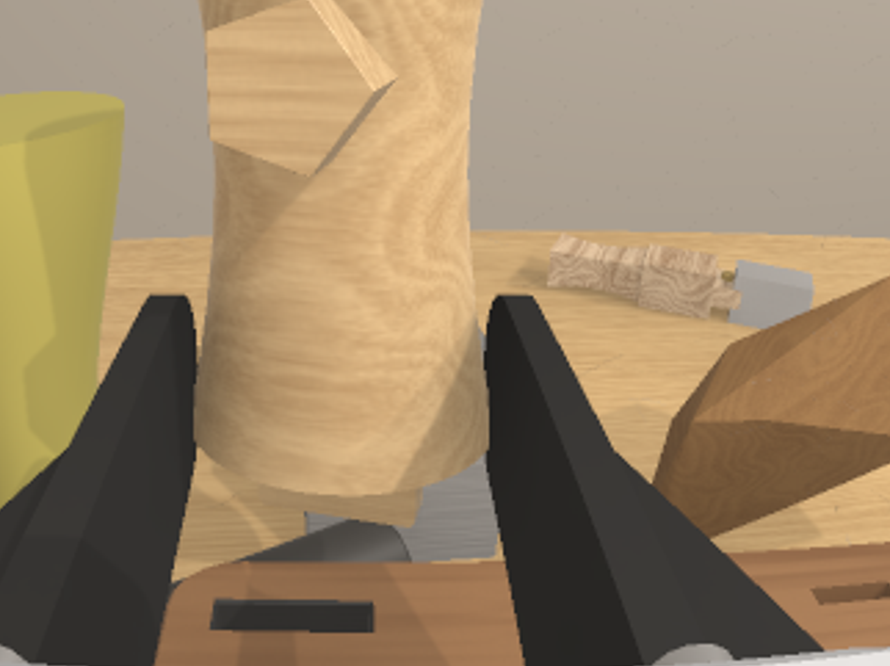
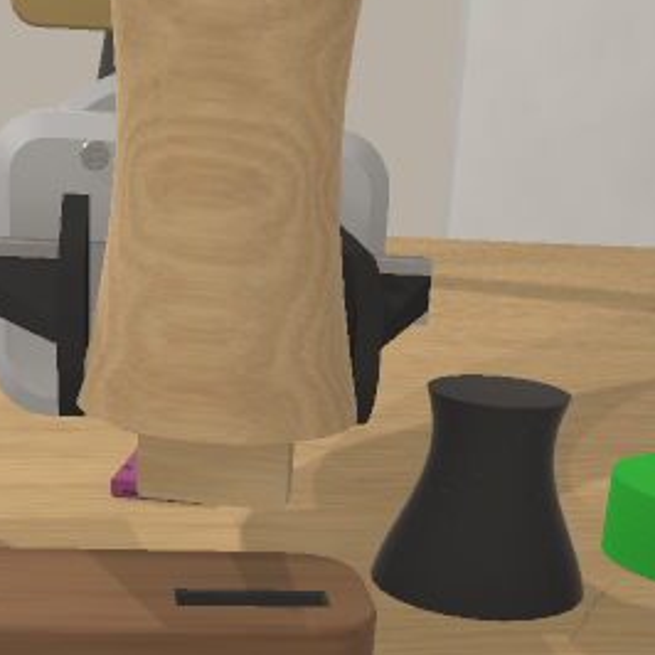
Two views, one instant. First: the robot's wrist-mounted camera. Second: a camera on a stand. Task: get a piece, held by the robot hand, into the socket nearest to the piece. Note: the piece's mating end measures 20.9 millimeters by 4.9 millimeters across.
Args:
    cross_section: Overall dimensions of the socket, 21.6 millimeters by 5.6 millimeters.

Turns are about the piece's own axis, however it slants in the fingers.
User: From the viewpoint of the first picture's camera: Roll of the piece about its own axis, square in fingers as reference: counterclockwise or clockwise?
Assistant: clockwise
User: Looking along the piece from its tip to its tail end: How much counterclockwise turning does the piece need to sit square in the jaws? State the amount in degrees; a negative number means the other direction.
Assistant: -15
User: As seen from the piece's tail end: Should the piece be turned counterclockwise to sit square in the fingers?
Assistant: yes
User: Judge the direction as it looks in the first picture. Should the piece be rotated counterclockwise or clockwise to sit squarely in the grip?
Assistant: counterclockwise
